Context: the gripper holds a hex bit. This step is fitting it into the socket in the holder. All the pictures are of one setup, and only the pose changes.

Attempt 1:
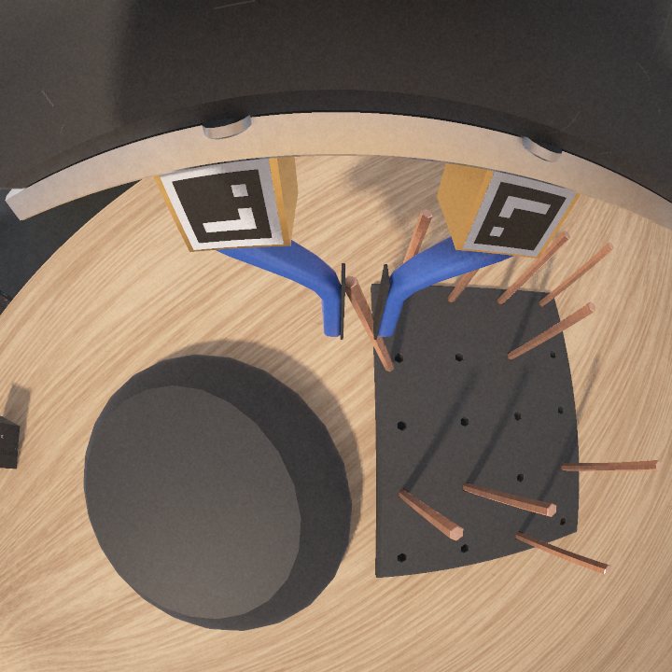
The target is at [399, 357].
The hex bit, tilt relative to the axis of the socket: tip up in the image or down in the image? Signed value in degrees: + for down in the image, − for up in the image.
5

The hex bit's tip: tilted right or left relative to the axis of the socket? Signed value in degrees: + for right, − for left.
18

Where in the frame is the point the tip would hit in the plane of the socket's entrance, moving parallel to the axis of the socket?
[387, 370]

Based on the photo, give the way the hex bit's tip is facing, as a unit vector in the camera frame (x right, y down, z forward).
[0.30, 0.40, 0.87]

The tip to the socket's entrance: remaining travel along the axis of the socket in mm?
5.4 mm

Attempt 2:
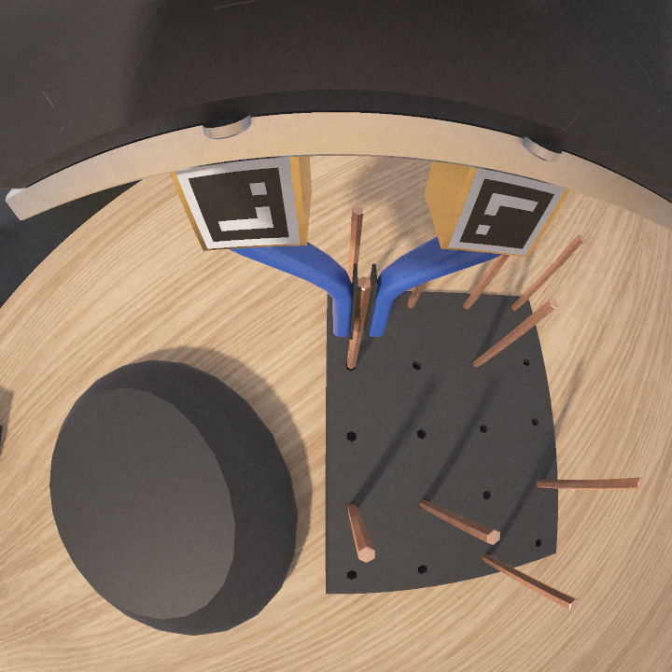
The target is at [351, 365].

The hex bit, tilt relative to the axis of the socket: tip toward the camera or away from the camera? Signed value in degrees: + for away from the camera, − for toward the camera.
0

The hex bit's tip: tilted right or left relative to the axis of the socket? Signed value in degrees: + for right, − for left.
0

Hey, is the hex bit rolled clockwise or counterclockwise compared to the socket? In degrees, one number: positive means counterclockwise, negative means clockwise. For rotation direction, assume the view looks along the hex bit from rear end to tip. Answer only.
0

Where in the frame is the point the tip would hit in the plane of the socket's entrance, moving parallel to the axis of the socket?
[351, 365]

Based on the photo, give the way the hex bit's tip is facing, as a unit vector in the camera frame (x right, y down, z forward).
[0.00, 0.38, 0.93]

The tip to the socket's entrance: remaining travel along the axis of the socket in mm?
1.2 mm

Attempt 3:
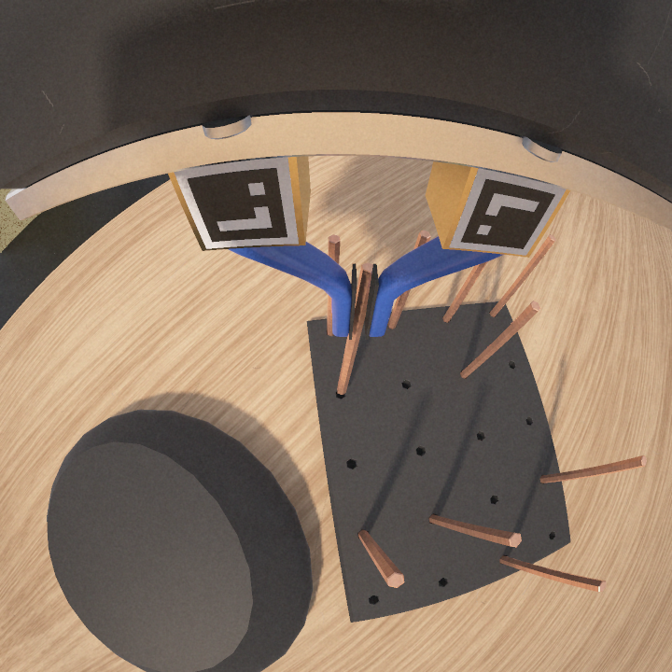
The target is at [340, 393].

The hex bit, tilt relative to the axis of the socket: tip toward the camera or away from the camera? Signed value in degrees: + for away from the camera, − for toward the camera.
-11

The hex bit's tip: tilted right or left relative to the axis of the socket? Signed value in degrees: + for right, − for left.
-2

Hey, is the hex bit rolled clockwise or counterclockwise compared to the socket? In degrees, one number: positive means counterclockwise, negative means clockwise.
-2

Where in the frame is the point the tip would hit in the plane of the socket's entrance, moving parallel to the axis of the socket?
[340, 394]

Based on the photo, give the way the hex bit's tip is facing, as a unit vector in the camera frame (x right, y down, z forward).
[-0.09, 0.61, 0.79]

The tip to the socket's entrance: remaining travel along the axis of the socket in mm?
4.4 mm

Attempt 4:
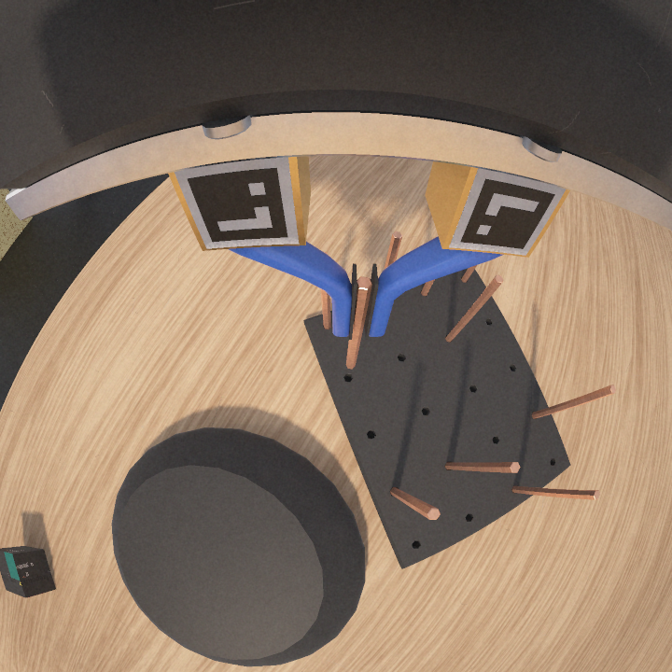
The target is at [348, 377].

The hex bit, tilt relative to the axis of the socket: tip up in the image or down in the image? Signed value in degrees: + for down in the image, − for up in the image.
0

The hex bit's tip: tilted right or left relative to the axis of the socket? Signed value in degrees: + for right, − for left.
0

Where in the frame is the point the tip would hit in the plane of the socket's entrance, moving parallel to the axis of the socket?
[348, 377]

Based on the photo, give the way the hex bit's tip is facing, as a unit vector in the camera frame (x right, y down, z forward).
[0.00, 0.38, 0.92]

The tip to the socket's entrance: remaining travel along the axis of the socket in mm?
Hard to tell from nearly end-on: about 10 to 25 mm. A side view would help.

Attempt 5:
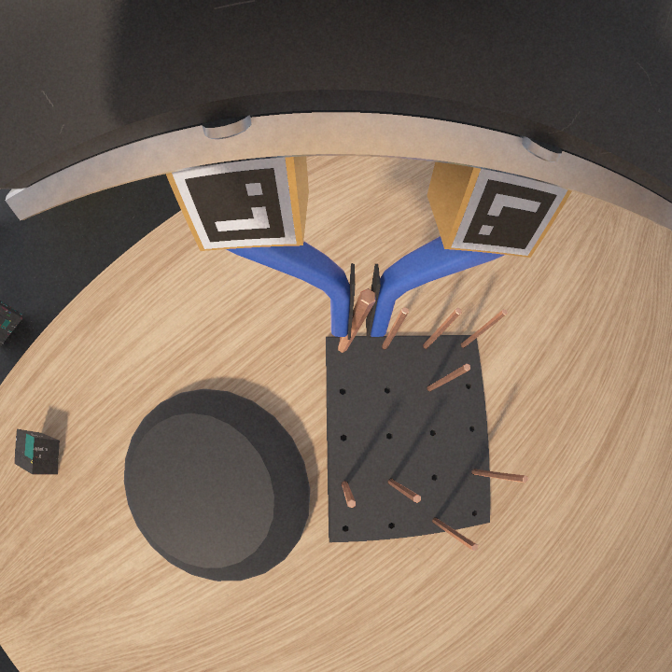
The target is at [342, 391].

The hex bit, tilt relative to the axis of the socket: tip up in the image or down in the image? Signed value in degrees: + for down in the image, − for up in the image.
-7

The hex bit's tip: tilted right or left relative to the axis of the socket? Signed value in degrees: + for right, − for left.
-3

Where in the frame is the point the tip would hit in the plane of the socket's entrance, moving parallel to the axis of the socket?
[337, 379]

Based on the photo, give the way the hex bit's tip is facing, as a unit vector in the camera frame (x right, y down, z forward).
[-0.07, 0.22, 0.97]

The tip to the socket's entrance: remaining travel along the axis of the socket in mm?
Hard to tell from nearly end-on: about 53 to 73 mm. A side view would help.

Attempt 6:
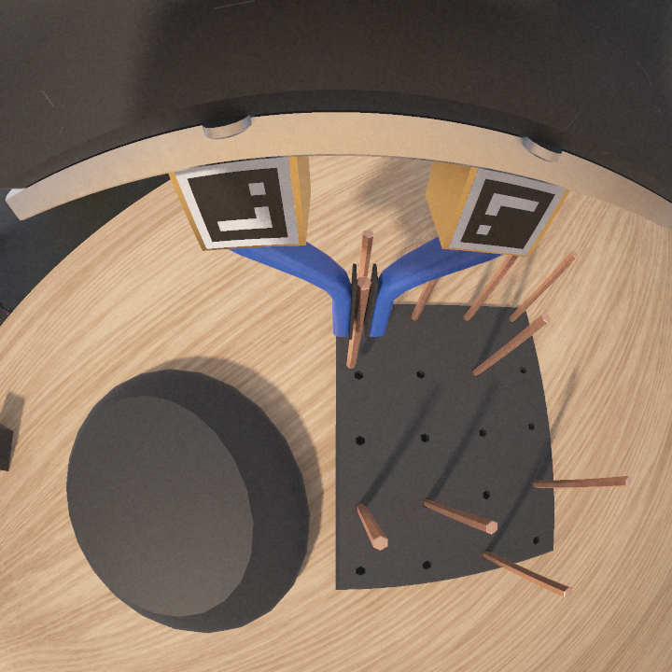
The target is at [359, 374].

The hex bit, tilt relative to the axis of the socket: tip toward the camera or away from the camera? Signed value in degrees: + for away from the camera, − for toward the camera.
1

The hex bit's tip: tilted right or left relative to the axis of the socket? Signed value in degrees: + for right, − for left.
0

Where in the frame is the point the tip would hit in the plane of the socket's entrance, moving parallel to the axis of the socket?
[350, 372]

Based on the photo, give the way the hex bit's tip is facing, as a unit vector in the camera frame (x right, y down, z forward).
[0.00, 0.38, 0.93]

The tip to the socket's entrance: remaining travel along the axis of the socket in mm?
10.6 mm

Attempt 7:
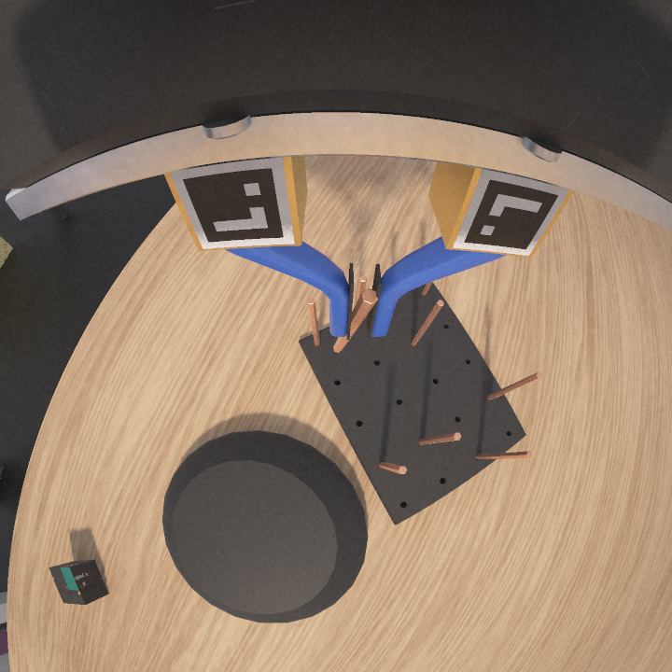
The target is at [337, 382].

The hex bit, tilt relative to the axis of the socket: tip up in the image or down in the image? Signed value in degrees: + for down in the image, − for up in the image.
-9

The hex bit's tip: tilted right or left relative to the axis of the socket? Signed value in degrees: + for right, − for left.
-6

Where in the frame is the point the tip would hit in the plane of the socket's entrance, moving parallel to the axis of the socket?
[336, 383]

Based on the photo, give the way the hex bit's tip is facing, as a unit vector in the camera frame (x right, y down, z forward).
[-0.11, 0.22, 0.97]

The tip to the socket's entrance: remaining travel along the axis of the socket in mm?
Hard to tell from nearly end-on: about 52 to 72 mm. A side view would help.

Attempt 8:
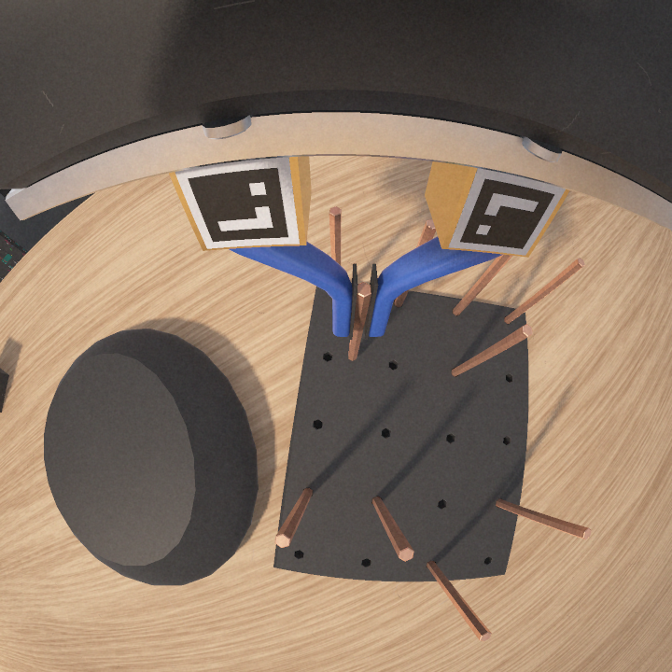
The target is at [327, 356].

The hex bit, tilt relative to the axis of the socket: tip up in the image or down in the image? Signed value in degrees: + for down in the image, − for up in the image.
0

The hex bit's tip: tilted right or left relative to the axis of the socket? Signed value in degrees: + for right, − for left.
0

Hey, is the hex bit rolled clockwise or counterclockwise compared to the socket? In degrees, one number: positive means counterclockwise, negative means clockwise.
8

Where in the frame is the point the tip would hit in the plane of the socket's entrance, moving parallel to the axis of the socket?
[352, 358]

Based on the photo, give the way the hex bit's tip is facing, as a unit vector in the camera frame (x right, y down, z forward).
[0.01, 0.30, 0.95]

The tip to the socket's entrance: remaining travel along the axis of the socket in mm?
Hard to tell from nearly end-on: about 0 to 8 mm. A side view would help.
